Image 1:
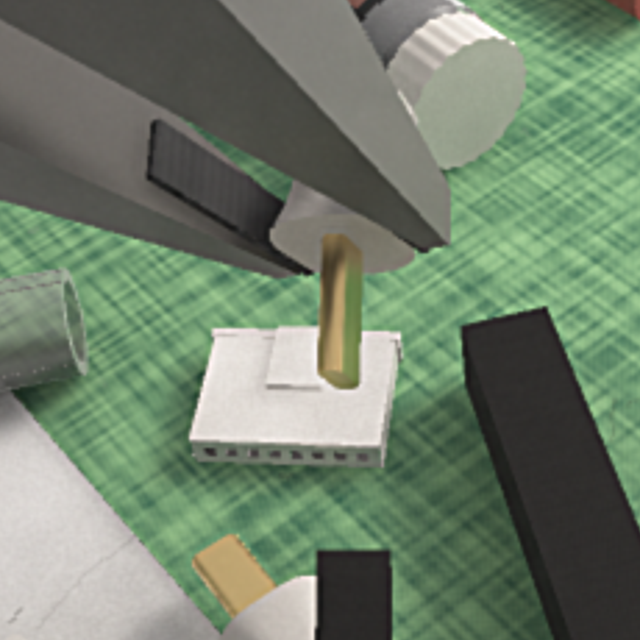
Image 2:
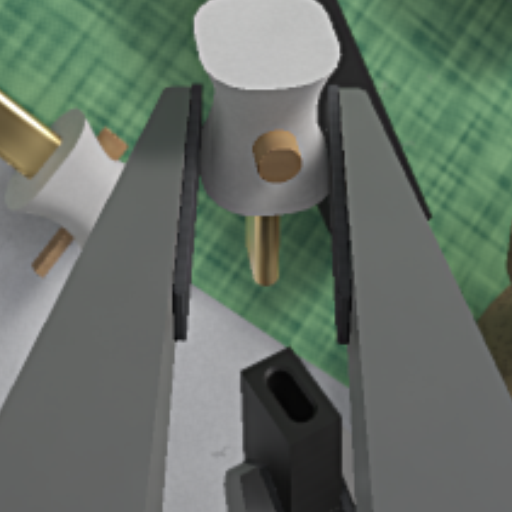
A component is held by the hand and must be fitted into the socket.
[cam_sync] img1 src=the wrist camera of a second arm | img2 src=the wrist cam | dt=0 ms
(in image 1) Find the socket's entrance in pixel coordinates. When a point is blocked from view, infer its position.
(353, 561)
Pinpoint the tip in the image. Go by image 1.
(338, 380)
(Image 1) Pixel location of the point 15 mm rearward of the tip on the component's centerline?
(342, 275)
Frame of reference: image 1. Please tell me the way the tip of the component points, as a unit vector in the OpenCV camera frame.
[-0.03, 0.94, -0.34]
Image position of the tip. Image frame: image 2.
(262, 261)
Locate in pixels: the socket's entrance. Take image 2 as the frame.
(290, 393)
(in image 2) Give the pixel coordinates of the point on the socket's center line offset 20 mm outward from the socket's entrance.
(288, 299)
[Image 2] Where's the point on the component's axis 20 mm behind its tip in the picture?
(264, 154)
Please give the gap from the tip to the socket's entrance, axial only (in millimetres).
25.1
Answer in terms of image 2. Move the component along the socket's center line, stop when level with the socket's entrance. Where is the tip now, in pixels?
(265, 381)
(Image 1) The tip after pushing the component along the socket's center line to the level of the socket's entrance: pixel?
(337, 567)
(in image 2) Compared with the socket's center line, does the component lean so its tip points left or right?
Left
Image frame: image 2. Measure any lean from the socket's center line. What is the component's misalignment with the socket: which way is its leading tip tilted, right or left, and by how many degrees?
Left, 2 degrees
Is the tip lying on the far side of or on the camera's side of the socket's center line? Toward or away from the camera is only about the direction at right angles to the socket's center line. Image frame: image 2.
Far side
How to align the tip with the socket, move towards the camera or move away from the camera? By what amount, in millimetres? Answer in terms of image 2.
2.3 mm towards
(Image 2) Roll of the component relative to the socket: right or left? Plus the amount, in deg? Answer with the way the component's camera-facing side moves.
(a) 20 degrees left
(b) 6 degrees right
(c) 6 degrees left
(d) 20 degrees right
a
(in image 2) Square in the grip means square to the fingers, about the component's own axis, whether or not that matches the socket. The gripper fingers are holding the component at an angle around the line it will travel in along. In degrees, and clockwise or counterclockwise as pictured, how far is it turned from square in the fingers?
11 degrees, counterclockwise
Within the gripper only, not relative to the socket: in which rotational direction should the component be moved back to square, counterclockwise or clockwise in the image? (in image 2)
Clockwise
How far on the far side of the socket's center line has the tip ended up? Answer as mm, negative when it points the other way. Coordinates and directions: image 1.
3.8
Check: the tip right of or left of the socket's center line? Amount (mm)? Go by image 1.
2.0 mm left
